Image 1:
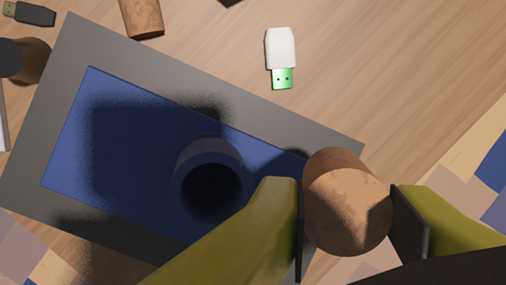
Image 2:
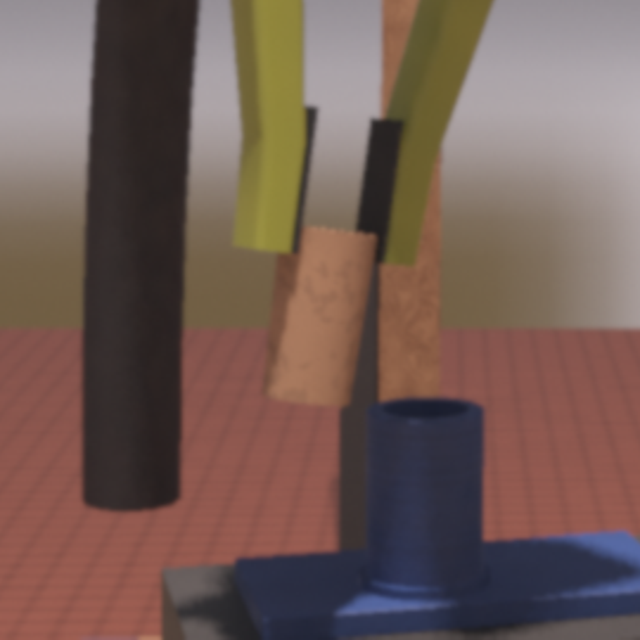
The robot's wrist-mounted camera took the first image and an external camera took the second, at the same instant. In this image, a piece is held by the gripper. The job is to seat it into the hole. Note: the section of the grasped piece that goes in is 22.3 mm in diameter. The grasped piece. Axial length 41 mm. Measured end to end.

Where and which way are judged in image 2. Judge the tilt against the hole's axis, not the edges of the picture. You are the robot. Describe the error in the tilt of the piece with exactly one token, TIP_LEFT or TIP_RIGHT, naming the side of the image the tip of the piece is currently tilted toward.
TIP_LEFT
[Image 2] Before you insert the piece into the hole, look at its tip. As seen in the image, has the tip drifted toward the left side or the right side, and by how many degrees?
The left side, 7.5 degrees
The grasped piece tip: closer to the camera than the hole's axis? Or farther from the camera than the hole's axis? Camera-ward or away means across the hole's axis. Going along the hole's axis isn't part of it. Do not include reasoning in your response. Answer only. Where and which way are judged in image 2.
Closer
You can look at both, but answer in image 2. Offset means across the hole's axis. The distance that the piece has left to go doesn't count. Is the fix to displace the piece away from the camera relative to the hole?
Yes
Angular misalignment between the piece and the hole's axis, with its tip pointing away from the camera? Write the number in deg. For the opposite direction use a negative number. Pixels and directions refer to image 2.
-7.4
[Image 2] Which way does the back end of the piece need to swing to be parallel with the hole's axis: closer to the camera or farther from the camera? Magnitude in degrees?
Closer, 7.4 degrees
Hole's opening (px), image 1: (212, 194)
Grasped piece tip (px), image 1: (333, 176)
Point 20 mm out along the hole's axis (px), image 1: (213, 208)
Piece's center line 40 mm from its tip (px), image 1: (345, 211)
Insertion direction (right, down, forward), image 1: [-0.10, -0.13, 0.99]
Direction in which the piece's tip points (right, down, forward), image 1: [0.08, -0.16, 0.98]
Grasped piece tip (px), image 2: (305, 399)
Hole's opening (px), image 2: (425, 408)
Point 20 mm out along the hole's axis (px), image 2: (426, 331)
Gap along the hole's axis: 9 mm
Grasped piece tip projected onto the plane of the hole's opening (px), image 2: (305, 435)
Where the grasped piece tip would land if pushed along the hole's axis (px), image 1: (327, 172)
